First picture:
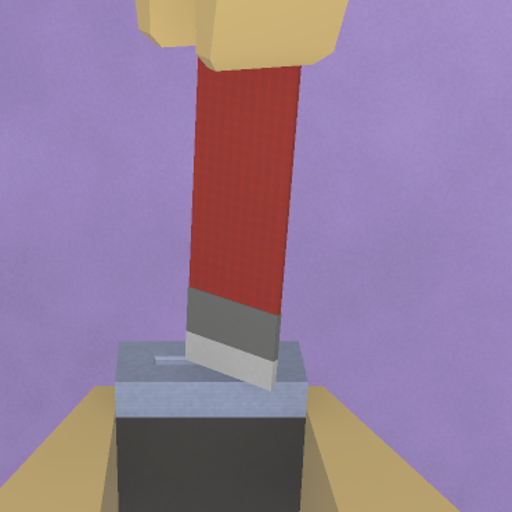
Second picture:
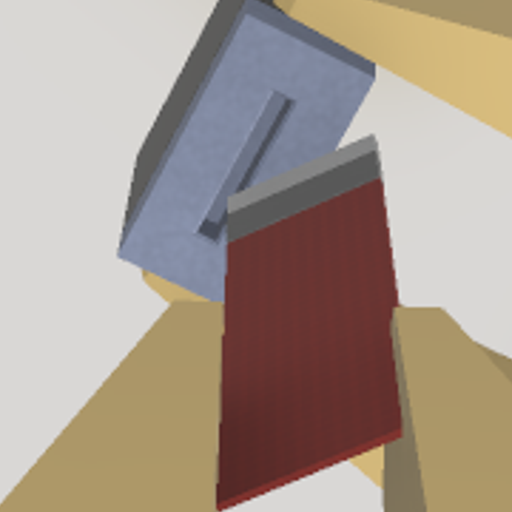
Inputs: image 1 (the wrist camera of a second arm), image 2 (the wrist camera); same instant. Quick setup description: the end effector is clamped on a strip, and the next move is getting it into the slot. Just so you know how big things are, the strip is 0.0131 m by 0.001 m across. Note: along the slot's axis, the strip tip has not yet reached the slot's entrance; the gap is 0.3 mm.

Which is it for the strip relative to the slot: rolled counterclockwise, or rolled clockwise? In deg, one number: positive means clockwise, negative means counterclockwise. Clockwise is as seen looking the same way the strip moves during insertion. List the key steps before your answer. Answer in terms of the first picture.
Across its tip, its midline runs from [187, 357] to [273, 389]
Matched to the slot, that would run from [176, 372] to [281, 375]
So it's rolled about 38° clockwise
Final answer: 38
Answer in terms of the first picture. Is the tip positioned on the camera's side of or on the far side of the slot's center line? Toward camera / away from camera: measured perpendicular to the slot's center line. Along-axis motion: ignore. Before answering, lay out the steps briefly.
The first picture: tip at [229, 373], slot at [210, 360]
The second picture: tip at [302, 170], slot at [244, 169]
Let g be the gap along the axis, d the offset away from the first picture's camera, and s the offset to the right in the first picture
s ≈ 2.4 mm
In the first picture it looks -1.6 mm out along the axis: 0.89 g + 0.45 d = -1.6
In the second picture it looks 4.8 mm across the axis (right is positive): -0.9 d + 0.43 s = 4.8
Solving: g = 0.3 mm, d = -4.2 mm
Final answer: camera's side
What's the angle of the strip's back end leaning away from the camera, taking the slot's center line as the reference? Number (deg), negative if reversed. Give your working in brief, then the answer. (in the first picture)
Tip at [229, 373]
30 mm back along its center line: [243, 135]
If it were straight, that would be at [235, 134]
The difference has a component of 0.0 px away from the camera
At about 2.34 px/mm, that's 0.0 / 2.34 = 0.0 mm
Its back end leans asin(0.0 / 30) = 0° that way
Final answer: 0
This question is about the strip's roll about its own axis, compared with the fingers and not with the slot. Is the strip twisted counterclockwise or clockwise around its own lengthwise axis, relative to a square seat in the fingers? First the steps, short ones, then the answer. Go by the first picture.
Across its tip, its midline runs from [187, 357] to [273, 389]
Square in the fingers, that would run from [205, 351] to [254, 396]
So it's rolled about 27° counterclockwise
Final answer: counterclockwise
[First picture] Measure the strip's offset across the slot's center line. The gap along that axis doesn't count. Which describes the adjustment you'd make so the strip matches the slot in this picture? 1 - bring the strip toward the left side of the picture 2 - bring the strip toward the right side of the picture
1
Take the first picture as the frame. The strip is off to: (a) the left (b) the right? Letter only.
b
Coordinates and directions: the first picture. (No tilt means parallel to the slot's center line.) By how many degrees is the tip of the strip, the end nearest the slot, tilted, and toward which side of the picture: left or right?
2° to the left
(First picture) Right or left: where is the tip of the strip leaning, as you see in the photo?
left
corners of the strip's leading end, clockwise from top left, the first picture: [185, 359], [189, 356], [275, 388], [270, 391]
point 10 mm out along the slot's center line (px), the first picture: [211, 288]
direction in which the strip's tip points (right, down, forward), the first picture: [-0.03, 0.89, 0.46]
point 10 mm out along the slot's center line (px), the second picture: [240, 215]
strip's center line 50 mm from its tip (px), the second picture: [314, 446]
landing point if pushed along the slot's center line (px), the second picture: [302, 169]
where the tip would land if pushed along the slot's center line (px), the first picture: [229, 375]
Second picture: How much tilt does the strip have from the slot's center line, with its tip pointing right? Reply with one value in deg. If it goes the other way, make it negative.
-1
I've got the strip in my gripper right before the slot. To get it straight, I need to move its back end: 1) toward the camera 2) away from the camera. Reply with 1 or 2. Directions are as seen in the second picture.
2
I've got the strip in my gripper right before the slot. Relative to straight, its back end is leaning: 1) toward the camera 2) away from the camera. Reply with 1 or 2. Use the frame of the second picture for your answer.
1
